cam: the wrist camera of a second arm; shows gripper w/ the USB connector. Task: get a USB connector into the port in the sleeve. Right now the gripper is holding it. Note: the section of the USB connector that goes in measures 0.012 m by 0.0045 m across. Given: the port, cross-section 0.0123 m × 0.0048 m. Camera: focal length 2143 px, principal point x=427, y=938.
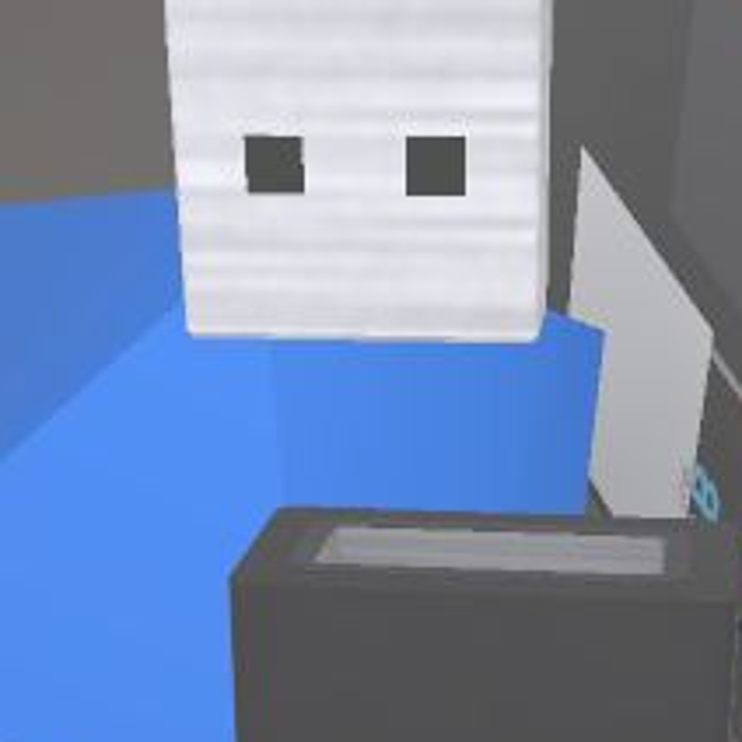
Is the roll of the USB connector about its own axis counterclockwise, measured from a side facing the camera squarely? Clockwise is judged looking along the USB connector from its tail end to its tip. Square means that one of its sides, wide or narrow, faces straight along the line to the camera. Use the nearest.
no
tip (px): x=369, y=325
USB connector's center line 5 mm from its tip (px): x=365, y=174
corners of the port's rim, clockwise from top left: x=334, y=526, x=666, y=537, x=662, y=576, x=312, y=564
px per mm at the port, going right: 27.8
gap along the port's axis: 7.8 mm
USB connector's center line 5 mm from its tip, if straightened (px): x=367, y=172
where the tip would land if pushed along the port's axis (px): x=372, y=545
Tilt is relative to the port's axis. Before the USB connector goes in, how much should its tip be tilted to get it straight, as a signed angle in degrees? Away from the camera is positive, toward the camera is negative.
-4°
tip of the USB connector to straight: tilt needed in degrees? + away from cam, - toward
-4°
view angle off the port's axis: 73°
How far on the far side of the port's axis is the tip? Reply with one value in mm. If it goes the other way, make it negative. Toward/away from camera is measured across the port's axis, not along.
0.6
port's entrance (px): x=492, y=550
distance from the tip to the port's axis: 4.4 mm
